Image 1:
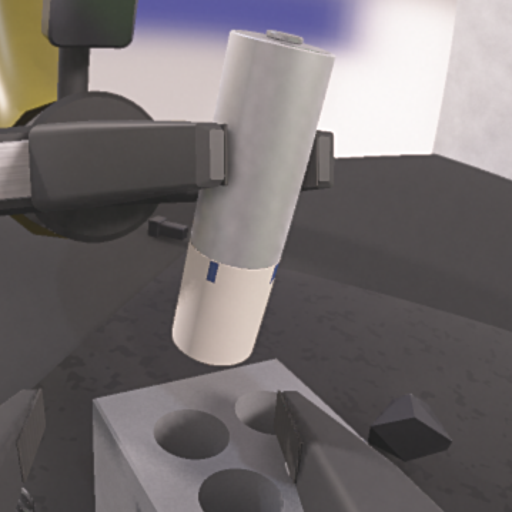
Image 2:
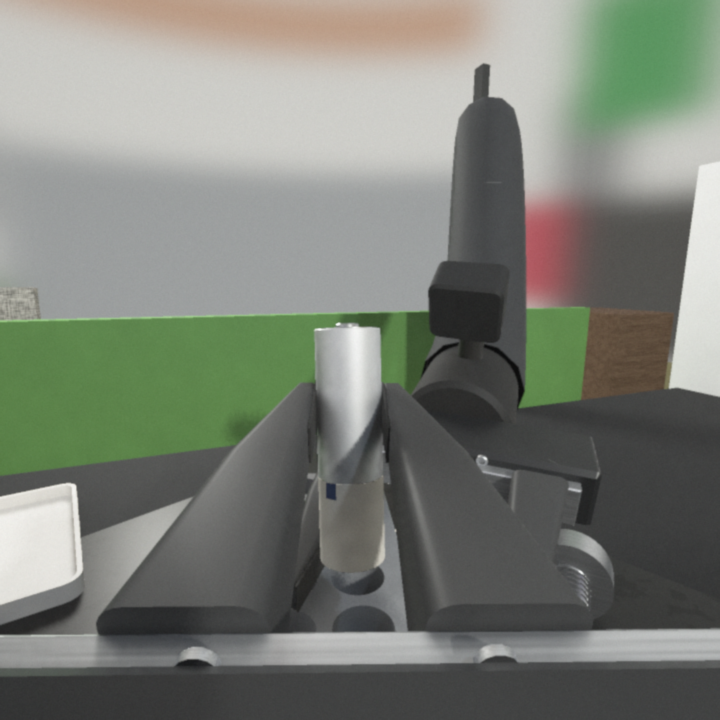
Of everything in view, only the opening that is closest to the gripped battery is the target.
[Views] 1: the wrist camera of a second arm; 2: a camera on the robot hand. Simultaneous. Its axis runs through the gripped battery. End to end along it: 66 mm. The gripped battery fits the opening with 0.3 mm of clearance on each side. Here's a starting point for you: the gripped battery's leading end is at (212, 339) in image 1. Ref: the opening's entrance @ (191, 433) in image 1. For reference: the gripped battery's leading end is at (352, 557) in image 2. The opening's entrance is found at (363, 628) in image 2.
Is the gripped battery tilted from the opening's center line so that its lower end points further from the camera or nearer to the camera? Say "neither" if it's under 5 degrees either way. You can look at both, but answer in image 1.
further

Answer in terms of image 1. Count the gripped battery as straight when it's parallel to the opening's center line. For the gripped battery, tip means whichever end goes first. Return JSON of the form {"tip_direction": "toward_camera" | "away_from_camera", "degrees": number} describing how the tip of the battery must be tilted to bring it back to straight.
{"tip_direction": "toward_camera", "degrees": 6}

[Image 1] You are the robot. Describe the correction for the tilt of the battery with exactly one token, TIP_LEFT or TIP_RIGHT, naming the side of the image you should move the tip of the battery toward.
TIP_RIGHT

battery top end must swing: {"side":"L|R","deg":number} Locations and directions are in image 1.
{"side":"L","deg":5}

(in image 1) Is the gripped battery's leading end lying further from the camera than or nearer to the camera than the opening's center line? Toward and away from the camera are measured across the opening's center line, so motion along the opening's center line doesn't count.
further

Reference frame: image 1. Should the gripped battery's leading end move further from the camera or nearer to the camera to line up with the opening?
nearer

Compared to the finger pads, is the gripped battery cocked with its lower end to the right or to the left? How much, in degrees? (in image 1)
left, 2 degrees

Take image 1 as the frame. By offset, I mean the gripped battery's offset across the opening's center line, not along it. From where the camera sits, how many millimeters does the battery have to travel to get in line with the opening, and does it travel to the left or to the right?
2 mm, to the left

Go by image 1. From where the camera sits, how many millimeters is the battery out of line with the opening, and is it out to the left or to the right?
2 mm, to the right
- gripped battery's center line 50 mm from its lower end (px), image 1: (265, 120)
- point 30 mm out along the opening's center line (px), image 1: (204, 326)
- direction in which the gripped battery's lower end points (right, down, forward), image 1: [-0.15, 0.75, 0.64]
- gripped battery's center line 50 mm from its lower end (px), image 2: (348, 382)
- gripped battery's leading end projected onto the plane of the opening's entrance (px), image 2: (352, 633)
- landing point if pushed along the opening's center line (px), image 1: (200, 425)

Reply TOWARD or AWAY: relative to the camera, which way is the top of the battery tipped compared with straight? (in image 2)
AWAY

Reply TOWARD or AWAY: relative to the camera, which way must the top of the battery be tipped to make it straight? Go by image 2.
TOWARD
